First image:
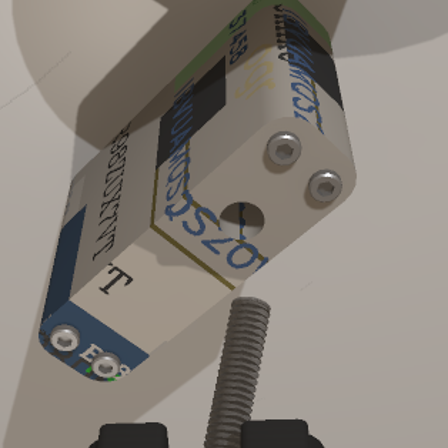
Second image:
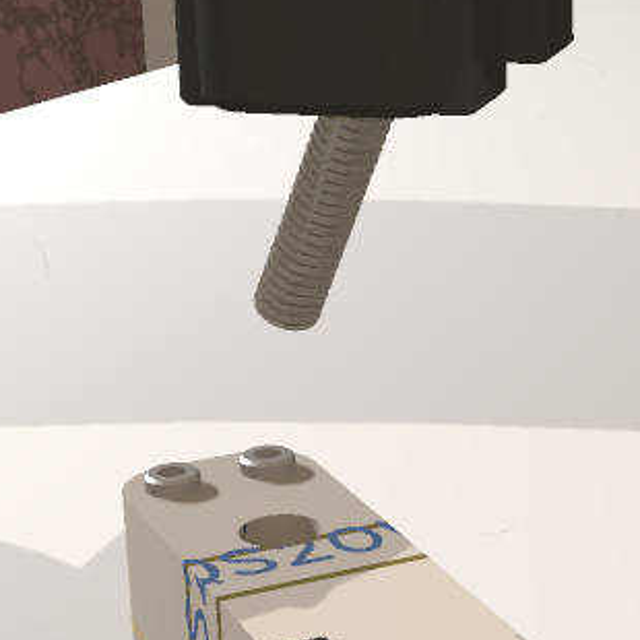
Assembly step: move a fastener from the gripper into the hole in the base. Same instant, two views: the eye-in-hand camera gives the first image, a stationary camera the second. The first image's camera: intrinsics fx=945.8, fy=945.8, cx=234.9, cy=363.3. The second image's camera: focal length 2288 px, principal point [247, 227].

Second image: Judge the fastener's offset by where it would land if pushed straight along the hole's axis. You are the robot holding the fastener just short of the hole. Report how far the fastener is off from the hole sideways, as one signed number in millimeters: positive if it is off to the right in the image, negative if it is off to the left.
+1.4 mm
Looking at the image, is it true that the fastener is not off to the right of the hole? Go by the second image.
No
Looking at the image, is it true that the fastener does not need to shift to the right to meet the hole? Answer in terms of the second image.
Yes
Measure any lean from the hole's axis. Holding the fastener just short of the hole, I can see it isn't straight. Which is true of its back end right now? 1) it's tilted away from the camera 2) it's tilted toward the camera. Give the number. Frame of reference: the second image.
2
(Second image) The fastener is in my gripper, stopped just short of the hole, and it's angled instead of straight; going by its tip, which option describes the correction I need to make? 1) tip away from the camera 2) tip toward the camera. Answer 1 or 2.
2
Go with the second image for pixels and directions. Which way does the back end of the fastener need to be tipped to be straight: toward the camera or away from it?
The back end needs to be tipped away from the camera.
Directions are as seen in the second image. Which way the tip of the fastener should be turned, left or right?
It should be turned to the right.
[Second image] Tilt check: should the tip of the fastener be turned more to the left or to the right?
right
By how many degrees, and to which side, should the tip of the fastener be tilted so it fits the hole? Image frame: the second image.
18° to the right
